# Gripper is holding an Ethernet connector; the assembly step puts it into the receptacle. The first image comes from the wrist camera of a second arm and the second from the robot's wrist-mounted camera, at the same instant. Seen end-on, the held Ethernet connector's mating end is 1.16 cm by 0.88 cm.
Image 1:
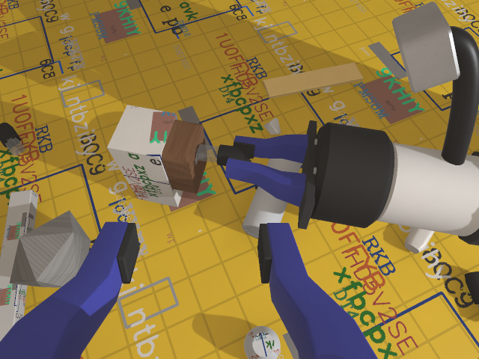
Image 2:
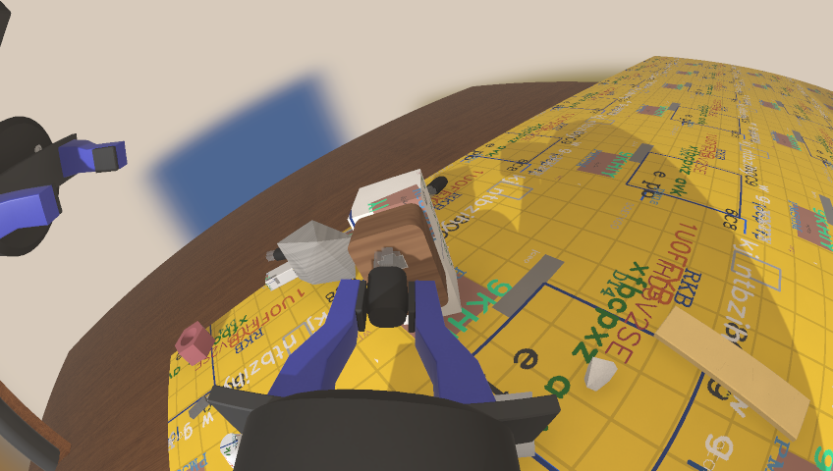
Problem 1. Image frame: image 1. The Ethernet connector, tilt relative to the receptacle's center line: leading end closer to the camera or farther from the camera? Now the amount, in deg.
2 degrees closer
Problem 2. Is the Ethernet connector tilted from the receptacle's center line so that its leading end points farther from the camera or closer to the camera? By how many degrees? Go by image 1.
2 degrees closer
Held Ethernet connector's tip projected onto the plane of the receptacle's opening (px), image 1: (196, 151)
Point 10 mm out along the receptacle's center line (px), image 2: (391, 278)
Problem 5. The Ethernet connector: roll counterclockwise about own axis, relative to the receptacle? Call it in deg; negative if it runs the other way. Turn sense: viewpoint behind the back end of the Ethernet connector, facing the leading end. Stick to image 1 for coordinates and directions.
-20
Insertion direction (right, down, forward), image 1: [-0.98, -0.19, 0.11]
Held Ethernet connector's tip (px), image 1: (198, 152)
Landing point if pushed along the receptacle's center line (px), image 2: (387, 254)
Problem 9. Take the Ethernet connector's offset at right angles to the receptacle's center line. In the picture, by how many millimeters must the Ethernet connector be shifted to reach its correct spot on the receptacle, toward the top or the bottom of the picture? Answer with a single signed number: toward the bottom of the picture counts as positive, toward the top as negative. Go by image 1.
+3 mm
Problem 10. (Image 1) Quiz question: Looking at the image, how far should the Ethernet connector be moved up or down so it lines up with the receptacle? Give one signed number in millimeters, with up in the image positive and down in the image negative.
-3 mm
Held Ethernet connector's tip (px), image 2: (387, 257)
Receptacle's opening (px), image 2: (392, 264)
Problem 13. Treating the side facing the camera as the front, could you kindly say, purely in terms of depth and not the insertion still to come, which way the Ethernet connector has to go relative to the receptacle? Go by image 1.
Toward the back
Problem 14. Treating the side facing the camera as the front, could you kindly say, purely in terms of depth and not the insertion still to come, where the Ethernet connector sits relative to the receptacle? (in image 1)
In front of it
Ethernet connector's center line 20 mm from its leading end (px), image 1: (225, 155)
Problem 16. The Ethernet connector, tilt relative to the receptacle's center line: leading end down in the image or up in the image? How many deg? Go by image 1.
4 degrees down
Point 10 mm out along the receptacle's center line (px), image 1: (210, 158)
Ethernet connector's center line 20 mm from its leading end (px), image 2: (387, 285)
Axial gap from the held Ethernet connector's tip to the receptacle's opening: 2 mm
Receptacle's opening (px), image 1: (197, 155)
